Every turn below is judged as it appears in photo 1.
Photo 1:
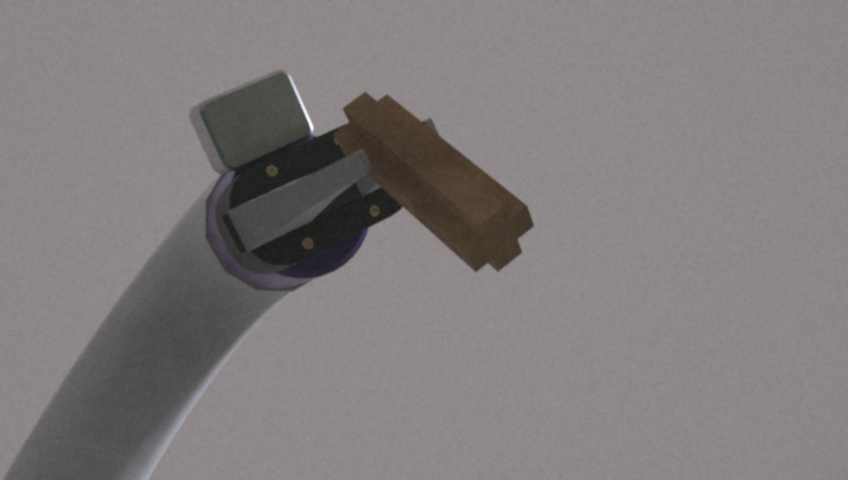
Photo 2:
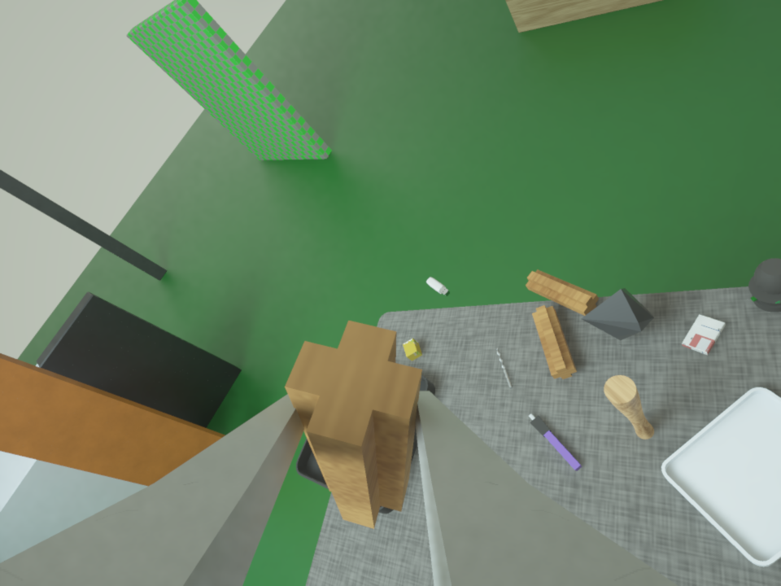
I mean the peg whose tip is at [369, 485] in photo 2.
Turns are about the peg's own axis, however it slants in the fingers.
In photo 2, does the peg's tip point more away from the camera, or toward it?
away
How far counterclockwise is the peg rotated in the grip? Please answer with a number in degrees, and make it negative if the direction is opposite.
+15
